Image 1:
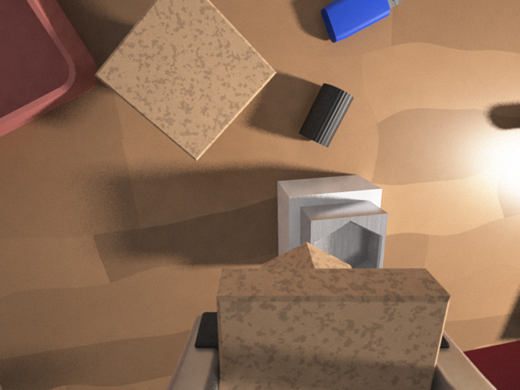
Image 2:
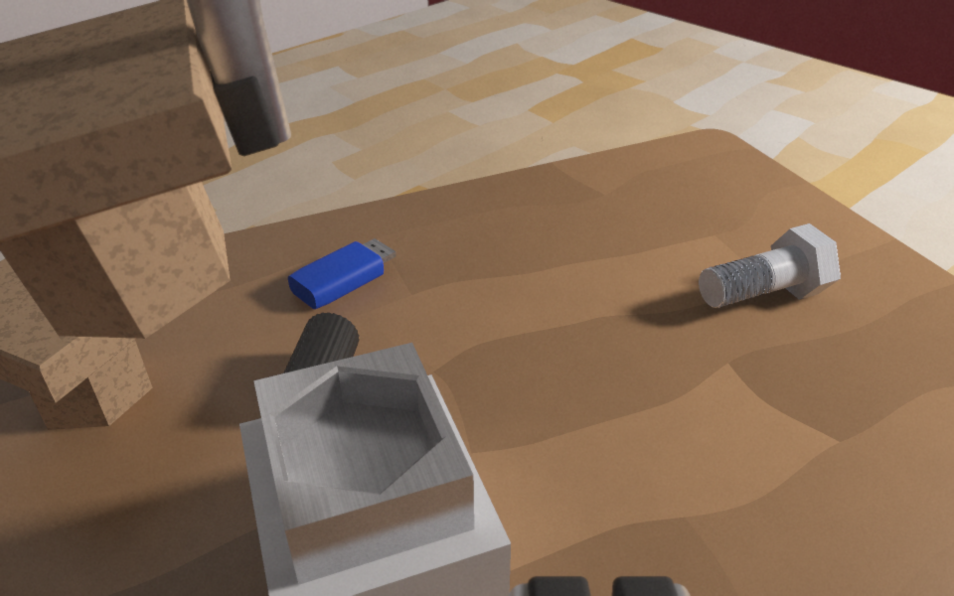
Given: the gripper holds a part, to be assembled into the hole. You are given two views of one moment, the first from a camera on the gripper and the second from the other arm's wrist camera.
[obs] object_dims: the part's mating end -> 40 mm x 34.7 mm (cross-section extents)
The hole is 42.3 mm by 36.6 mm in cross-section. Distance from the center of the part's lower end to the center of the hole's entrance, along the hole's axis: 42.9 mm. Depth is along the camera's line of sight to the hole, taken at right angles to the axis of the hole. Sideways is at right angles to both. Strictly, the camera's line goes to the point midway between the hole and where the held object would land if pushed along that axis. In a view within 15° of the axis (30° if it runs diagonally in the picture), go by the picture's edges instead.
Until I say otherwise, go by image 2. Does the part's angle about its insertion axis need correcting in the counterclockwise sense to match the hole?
Yes.
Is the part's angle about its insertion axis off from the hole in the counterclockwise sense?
No.
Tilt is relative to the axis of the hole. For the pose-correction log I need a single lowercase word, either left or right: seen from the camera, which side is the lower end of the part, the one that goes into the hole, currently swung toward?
right
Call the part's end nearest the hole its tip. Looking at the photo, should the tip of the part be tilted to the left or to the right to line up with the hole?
To the left.
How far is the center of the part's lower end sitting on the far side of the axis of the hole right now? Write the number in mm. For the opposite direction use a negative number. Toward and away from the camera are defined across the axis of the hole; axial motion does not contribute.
16
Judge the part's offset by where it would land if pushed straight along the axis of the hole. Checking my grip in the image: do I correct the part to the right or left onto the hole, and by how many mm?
Right, 37 mm
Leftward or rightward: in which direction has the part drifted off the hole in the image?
Leftward
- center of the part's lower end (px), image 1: [304, 287]
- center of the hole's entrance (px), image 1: [347, 257]
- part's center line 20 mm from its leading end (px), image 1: [312, 322]
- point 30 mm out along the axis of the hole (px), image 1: [374, 289]
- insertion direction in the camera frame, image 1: [-0.15, -0.32, 0.94]
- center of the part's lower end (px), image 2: [146, 280]
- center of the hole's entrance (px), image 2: [356, 424]
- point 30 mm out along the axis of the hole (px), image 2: [342, 330]
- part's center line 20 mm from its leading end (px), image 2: [102, 201]
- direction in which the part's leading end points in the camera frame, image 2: [0.16, 0.75, 0.64]
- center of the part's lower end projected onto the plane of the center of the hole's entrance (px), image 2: [192, 420]
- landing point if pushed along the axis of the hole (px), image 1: [281, 239]
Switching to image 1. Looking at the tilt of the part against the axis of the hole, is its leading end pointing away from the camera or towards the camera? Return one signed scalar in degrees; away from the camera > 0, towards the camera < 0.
5.2
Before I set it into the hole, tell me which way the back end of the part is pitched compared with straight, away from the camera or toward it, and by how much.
Toward the camera by 5.2°
